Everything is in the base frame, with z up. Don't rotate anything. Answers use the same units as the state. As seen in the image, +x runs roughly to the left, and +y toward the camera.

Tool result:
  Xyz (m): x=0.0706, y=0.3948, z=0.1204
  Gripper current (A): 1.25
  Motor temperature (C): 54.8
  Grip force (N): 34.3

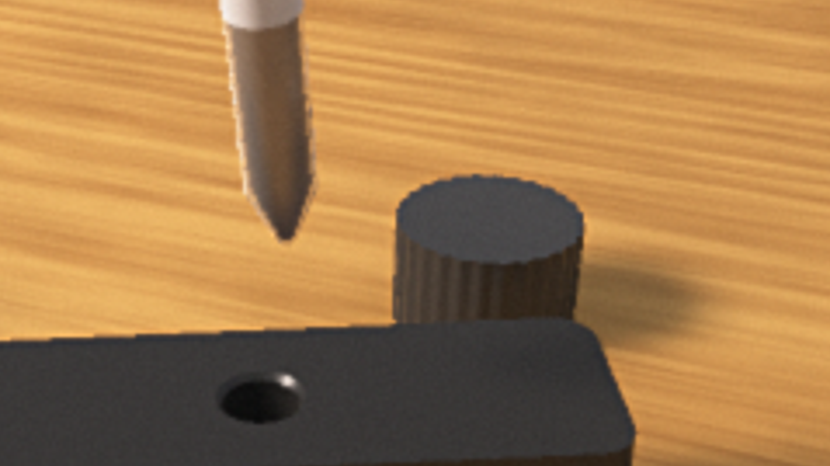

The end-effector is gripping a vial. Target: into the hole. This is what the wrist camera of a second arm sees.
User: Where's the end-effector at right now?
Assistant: x=0.0706, y=0.3948, z=0.1204
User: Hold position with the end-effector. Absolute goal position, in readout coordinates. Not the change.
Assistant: x=0.0706, y=0.3948, z=0.1204
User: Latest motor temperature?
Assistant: 54.8 C
